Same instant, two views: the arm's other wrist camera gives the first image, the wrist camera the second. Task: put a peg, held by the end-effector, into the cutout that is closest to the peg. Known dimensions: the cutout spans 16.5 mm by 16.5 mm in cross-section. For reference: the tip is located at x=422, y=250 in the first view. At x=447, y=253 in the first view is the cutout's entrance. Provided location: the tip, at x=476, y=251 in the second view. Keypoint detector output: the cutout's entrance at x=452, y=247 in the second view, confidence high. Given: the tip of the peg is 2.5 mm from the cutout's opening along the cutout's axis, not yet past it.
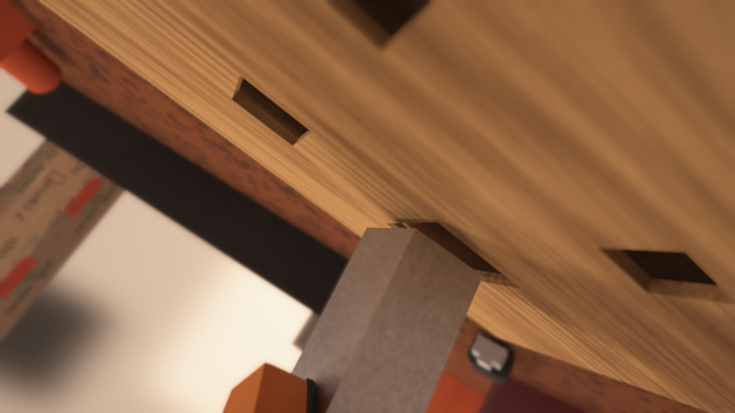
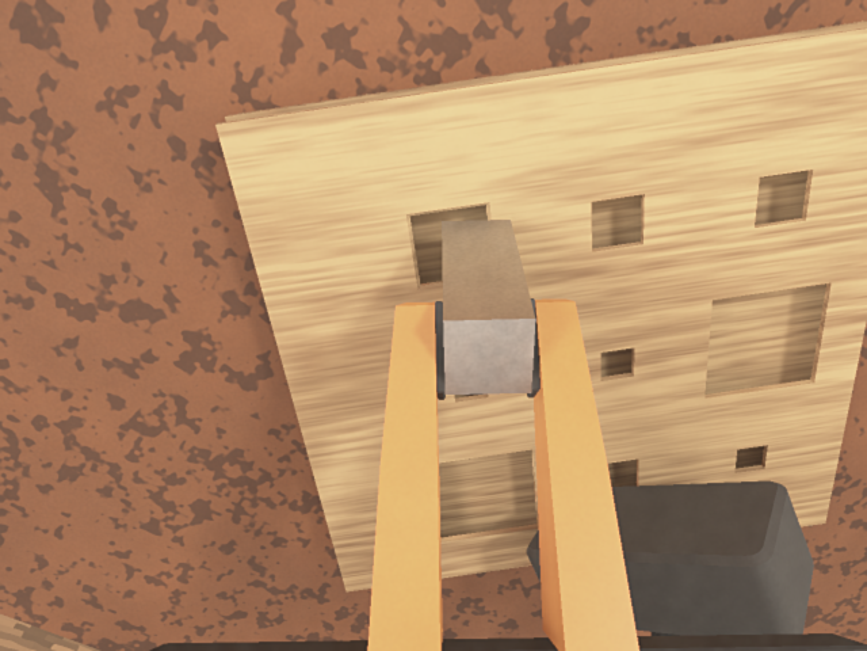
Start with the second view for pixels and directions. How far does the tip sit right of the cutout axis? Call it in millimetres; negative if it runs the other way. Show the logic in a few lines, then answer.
Tip at x=476, y=251, cutout at x=452, y=247
Gap along the axis ≈ 2.5 mm
Pushed straight in, it lands at x=474, y=247
Its miss has a component of 21.0 px right
Scale that way ≈ 4.57 px/mm
Offset = 21.0 / 4.57 = 4.6 mm
So: 4.6
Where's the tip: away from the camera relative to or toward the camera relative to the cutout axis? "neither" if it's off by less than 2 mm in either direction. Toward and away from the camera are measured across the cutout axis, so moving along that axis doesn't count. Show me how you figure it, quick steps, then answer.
The second view: tip at x=476, y=251, cutout at x=452, y=247
The first view: tip at x=422, y=250, cutout at x=447, y=253
Let g be the gap along the axis, d the offset away from the second view's camera, and s the offset to the right in the second view
s ≈ 4.6 mm
In the second view it looks 2.1 mm out along the axis: 0.37 g + 0.93 d - 0.04 s = 2.1
In the first view it looks 1.7 mm out along the axis: 0.97 g - 0.24 d - 0.09 s = 1.7
Solving: g = 2.5 mm, d = 1.4 mm
So: neither
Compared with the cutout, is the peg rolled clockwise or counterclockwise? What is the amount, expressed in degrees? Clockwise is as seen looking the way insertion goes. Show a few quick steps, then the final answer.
Across its tip, its midline runs from x=442, y=252 to x=509, y=251
Matched to the cutout, that would run from x=442, y=255 to x=509, y=248
So it's rolled about 6° clockwise
So: clockwise, 6°
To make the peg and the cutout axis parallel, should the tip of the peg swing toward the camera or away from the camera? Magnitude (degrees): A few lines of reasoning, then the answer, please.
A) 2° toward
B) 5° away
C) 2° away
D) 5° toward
If it were straight, the peg would be seen about 23° from end-on
It's seen about 25° from end-on
Its tail end leans 25 - 23 = 2° away from the camera, so its tip points toward the camera
So: C
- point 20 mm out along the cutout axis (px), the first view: x=386, y=360
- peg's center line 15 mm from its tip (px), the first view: x=381, y=336
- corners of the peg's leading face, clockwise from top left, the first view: x=366, y=227, x=415, y=228, x=482, y=276, x=426, y=267
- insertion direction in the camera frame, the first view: [0.53, -0.81, 0.25]
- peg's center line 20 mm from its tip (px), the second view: x=481, y=296
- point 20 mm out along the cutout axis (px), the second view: x=462, y=285
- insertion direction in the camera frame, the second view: [-0.06, -0.47, 0.88]
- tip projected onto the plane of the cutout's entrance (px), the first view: x=429, y=237
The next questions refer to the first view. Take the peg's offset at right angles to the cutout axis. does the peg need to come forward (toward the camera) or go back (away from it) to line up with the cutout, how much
back, 2.9 mm
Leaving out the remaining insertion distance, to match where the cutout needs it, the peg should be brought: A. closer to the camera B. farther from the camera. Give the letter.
B
